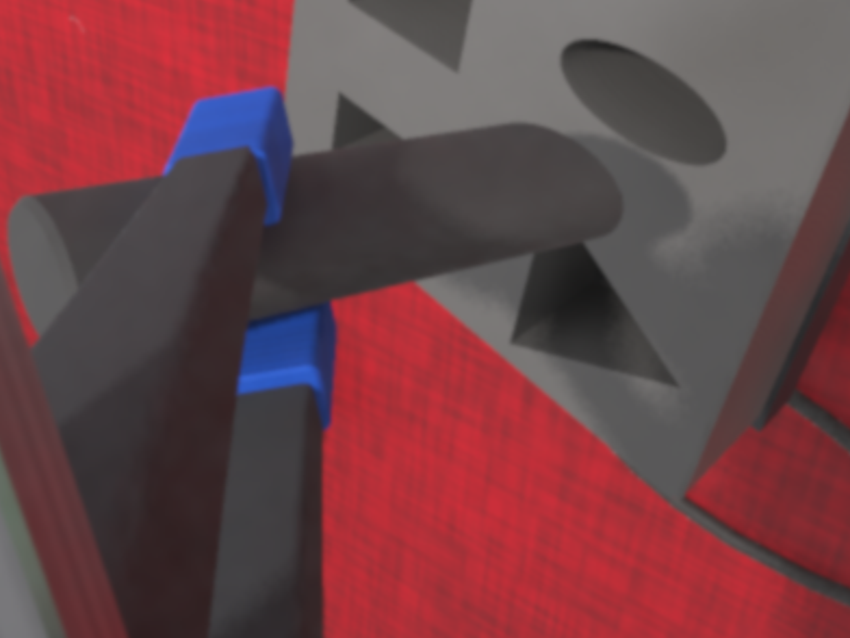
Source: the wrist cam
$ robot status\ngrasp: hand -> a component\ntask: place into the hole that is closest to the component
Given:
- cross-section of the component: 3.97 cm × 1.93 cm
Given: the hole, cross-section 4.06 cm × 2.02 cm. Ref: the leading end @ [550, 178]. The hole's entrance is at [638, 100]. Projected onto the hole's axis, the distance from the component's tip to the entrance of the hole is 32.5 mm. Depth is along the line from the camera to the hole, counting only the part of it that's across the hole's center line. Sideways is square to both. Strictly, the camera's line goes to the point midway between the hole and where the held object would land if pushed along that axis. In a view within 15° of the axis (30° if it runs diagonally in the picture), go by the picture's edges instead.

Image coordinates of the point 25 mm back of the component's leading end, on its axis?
[437, 199]
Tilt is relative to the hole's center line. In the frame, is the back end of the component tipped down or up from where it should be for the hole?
up
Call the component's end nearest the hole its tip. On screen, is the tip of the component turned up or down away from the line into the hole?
down
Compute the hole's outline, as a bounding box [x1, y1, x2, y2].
[560, 39, 726, 165]
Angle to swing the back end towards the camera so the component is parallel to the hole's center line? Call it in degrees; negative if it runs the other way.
4
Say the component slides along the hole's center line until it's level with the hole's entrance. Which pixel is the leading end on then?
[648, 119]
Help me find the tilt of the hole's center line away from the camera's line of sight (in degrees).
39
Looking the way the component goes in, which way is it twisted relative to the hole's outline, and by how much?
Counterclockwise, 22°
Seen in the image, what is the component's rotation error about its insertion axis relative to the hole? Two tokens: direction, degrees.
anticlockwise 22
